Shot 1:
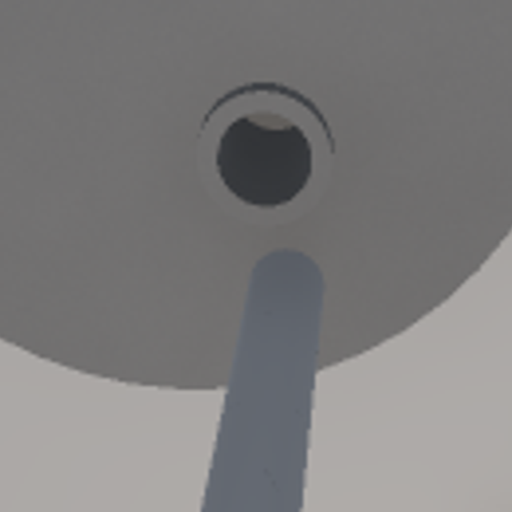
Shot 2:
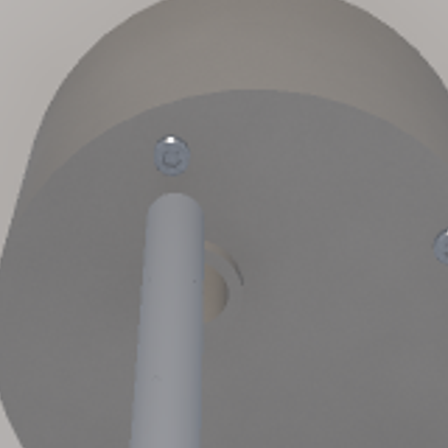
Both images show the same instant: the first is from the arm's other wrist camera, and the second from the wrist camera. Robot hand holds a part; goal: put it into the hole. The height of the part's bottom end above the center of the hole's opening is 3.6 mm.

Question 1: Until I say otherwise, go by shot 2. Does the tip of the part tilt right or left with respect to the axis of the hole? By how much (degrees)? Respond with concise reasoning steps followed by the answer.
Tip at (176, 220)
50 mm back along its center line: (167, 413)
If it were straight, that would be at (162, 387)
The difference has a component of 6.3 px right
At about 7.18 px/mm, that's 6.3 / 7.18 = 0.9 mm
Its tail end leans asin(0.9 / 50) = 1° that way, so its tip points left
Final answer: 1° left
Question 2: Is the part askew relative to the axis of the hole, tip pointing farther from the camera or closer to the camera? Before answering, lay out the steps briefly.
If it were straight, the part would be seen about 25° from end-on
It's seen about 30° from end-on
Its tail end leans 30 - 25 = 5° farther from the camera, so its tip points closer to the camera
Final answer: Closer
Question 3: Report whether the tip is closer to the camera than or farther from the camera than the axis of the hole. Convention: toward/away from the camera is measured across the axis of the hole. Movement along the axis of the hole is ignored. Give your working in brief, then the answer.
Shot 2: tip at (176, 220), hole at (195, 293)
Shot 1: tip at (286, 286), hole at (264, 160)
Let g be the gap along the axis, d the offset away from shot 2's camera, and s the offset to the right in shot 2
s ≈ -4.1 mm
In shot 2 it looks -11.2 mm out along the axis: 0.47 g + 0.88 d + 0.02 s = -11.2
In shot 1 it looks 14.6 mm out along the axis: 0.35 g - 0.94 d + 0.06 s = 14.6
Solving: g = 3.5 mm, d = -14.5 mm
Final answer: Closer
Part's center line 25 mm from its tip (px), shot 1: (275, 358)
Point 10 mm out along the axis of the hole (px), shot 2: (193, 322)
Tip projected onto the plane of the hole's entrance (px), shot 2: (176, 210)
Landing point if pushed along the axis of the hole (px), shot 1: (287, 274)
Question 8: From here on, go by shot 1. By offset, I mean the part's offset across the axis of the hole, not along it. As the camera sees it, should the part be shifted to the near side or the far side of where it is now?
the near side
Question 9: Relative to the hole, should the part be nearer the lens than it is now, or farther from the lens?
Nearer
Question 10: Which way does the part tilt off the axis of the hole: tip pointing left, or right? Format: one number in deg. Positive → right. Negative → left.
1
